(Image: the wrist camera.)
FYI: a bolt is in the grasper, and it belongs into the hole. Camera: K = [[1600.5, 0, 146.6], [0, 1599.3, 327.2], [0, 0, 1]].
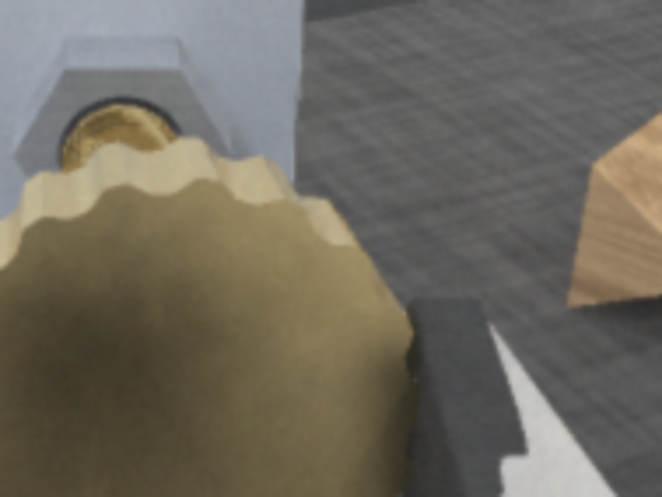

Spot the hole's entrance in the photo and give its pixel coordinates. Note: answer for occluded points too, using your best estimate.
(122, 156)

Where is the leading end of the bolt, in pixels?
(122, 165)

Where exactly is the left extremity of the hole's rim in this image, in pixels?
(57, 156)

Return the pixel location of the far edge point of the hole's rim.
(122, 212)

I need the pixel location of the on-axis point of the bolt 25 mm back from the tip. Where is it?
(131, 205)

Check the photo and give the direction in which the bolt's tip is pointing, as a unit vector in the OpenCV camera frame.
[-0.06, -0.33, 0.94]

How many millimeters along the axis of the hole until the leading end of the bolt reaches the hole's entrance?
3.2 mm

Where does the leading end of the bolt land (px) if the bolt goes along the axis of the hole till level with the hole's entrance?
(122, 155)

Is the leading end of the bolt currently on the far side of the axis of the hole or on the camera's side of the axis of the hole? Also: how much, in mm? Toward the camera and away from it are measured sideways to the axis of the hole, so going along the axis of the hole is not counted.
0.0 mm

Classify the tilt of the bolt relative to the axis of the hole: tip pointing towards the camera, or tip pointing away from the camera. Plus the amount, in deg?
14° away

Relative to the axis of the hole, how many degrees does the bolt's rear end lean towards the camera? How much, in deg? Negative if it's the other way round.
14
